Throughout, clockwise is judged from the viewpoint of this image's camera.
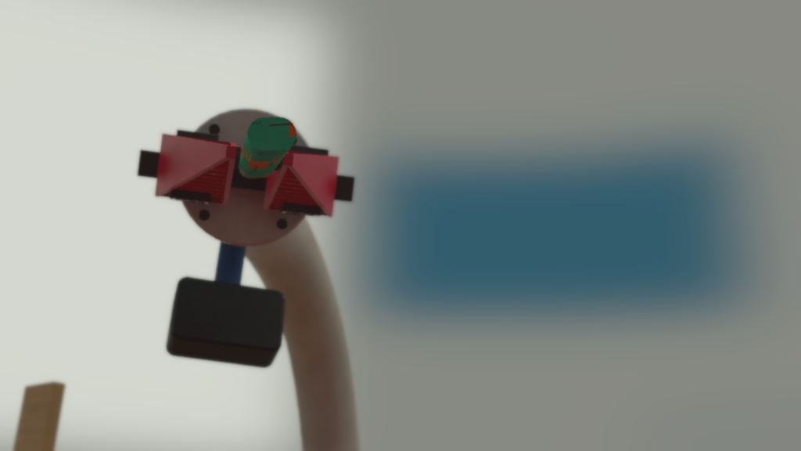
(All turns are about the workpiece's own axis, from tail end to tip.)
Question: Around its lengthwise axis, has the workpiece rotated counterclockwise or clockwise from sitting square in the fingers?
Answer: counterclockwise
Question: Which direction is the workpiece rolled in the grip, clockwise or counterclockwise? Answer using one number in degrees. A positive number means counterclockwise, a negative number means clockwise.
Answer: 11
